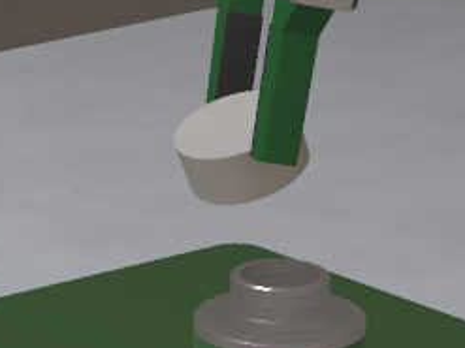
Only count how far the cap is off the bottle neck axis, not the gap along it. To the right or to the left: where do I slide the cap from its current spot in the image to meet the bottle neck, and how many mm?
To the right, 8.5 mm

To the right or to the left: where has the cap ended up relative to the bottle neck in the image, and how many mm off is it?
To the left, 8.5 mm

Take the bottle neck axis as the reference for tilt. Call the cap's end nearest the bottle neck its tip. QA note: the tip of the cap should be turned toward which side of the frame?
Left

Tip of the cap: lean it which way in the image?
Left

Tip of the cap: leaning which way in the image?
Right

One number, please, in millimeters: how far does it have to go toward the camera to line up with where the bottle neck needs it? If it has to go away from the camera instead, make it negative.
-8.5 mm

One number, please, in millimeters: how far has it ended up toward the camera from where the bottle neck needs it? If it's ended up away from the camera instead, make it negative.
+8.5 mm

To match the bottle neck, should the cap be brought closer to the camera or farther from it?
Farther

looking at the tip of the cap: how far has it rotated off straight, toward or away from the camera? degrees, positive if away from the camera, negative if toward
+15.4°

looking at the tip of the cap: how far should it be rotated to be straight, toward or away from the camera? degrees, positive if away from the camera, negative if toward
-15.4°
